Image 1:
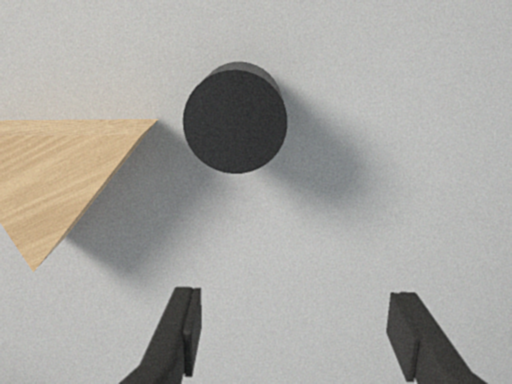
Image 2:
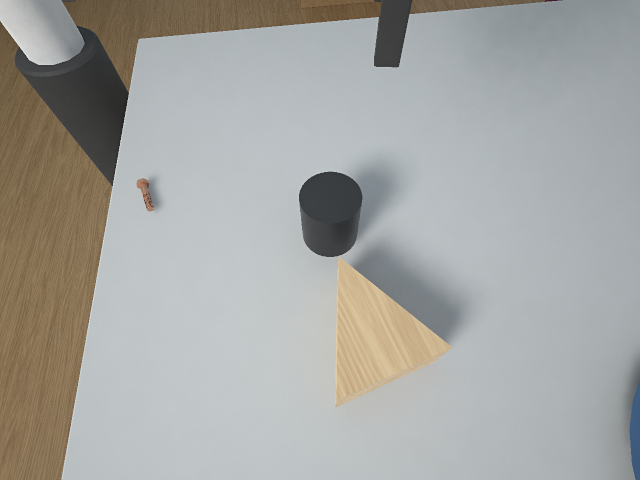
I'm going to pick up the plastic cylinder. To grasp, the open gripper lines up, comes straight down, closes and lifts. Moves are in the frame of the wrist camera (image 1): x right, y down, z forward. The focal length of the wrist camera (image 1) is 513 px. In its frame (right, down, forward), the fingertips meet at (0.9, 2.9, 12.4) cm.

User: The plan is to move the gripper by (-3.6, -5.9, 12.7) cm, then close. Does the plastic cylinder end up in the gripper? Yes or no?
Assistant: No

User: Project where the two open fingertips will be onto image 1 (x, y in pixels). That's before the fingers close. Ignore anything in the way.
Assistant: (154, 128) and (246, 130)
